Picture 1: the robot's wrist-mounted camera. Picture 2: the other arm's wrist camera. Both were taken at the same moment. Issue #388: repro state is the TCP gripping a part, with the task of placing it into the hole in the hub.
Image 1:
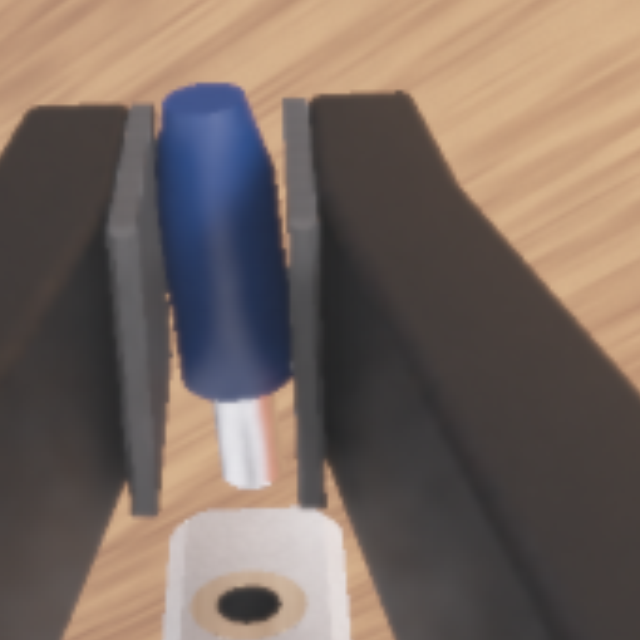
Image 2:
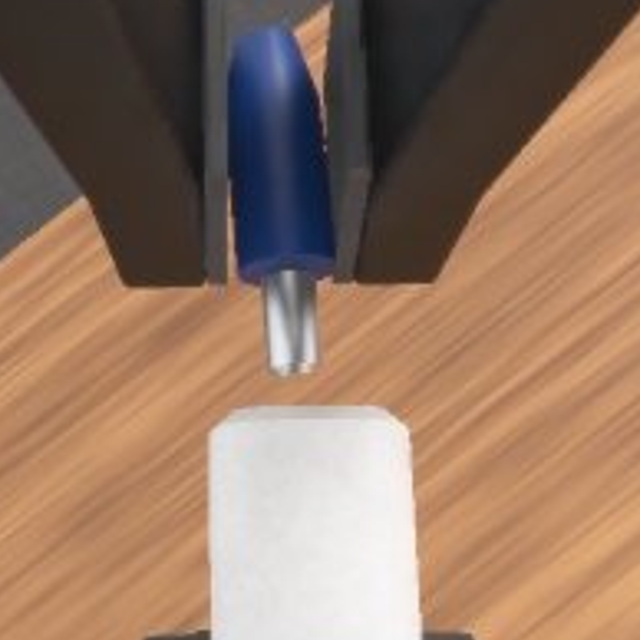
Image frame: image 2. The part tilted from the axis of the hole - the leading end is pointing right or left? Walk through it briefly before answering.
Leading end at (298, 378)
30 mm back along its center line: (270, 96)
If it were straight, that would be at (289, 103)
The difference has a component of 18.5 px left
At about 9.74 px/mm, that's 18.5 / 9.74 = 1.9 mm
Its tail end leans asin(1.9 / 30) = 4° that way, so its leading end points right
So: Right

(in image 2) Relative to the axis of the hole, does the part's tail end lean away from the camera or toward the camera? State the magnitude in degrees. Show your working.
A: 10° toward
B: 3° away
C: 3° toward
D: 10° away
Leading end at (298, 378)
30 mm back along its center line: (270, 96)
If it were straight, that would be at (289, 103)
The difference has a component of 8.4 px toward the camera
At about 4.61 px/mm, that's 8.4 / 4.61 = 1.8 mm
Its tail end leans asin(1.8 / 30) = 3° that way, so its leading end points away from the camera
So: C

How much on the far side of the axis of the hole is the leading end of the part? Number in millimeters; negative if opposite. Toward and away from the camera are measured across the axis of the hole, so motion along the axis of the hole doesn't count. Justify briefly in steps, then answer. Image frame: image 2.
Image 2: leading end at (298, 378), hole at (293, 475)
Image 1: leading end at (253, 476), hole at (249, 604)
Let g be the gap along the axis, d the offset away from image 2's camera, and s the offset to the right in image 2
s ≈ 0.7 mm
In image 2 it looks 9.3 mm out along the axis: 0.96 g - 0.27 d = 9.3
In image 1 it looks 11.0 mm out along the axis: 0.82 g + 0.58 d - 0.05 s = 11.0
Solving: g = 10.8 mm, d = 3.8 mm
So: 3.8

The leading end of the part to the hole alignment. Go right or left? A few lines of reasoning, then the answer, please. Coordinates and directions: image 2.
Leading end at (298, 378), hole at (293, 475)
Gap along the axis ≈ 10.8 mm
Pushed straight in, it lands at (301, 486)
Its miss has a component of 7.9 px right
Scale that way ≈ 10.73 px/mm
Offset = 7.9 / 10.73 = 0.7 mm
So: Left
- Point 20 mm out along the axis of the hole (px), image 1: (238, 406)
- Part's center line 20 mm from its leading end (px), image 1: (227, 277)
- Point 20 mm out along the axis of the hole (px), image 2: (287, 275)
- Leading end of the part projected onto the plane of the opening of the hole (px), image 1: (259, 579)

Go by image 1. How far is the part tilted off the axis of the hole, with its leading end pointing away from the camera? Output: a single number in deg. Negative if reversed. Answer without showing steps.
3
